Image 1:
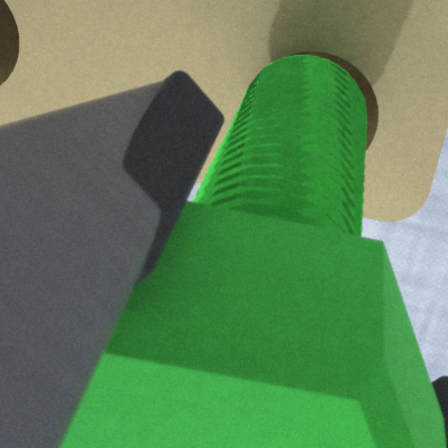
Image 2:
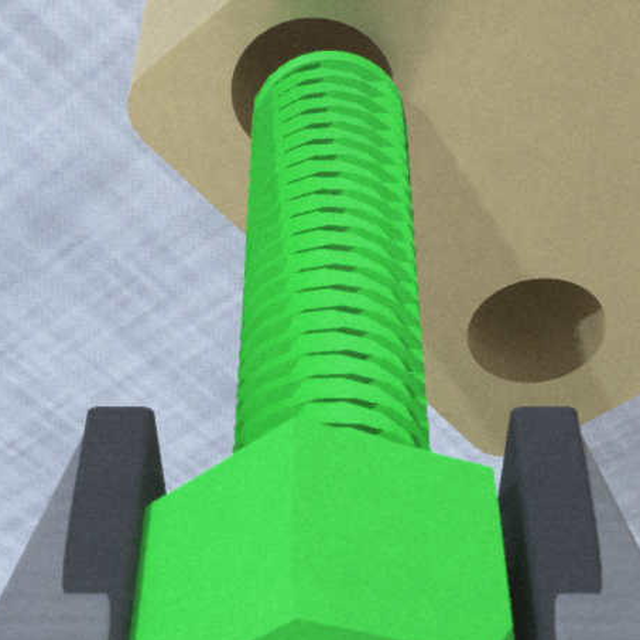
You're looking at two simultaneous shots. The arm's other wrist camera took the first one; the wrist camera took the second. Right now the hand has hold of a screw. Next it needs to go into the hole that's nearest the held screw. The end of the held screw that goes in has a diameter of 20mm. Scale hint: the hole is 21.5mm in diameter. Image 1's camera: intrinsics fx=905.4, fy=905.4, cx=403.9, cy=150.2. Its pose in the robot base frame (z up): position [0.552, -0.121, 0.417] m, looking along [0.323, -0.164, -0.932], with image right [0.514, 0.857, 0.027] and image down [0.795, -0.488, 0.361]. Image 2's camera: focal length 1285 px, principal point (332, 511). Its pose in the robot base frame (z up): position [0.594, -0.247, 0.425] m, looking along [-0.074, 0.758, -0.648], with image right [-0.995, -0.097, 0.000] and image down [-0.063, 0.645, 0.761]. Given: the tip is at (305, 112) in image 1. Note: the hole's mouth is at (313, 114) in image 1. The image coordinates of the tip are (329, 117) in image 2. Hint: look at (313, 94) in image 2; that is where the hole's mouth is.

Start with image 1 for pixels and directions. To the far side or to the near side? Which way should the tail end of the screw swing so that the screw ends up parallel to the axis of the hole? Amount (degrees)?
0°
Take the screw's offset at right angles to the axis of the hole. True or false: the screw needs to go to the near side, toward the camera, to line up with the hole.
False
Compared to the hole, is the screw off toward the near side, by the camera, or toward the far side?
Toward the near side, 1.7 mm.
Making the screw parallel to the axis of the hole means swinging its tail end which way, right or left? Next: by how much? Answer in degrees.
0°
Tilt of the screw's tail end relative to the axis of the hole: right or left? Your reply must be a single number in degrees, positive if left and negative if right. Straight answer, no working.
0
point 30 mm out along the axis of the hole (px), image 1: (298, 187)
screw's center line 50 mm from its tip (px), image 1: (268, 261)
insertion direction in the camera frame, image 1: [-0.03, -0.36, 0.93]
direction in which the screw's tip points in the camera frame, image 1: [-0.02, -0.36, 0.93]
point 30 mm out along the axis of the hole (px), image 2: (310, 238)
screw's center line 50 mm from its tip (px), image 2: (331, 390)
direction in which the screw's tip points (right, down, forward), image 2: [0.00, -0.76, 0.65]
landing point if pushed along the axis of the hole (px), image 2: (329, 97)
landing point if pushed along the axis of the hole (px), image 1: (307, 103)
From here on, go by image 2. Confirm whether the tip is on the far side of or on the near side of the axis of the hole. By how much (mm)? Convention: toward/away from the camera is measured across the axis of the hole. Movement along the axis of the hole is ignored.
far side, 0.4 mm
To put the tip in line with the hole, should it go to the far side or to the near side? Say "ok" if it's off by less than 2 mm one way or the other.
ok
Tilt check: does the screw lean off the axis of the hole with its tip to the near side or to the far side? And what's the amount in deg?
0°
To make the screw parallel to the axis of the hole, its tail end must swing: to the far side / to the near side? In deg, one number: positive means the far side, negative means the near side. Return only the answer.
0
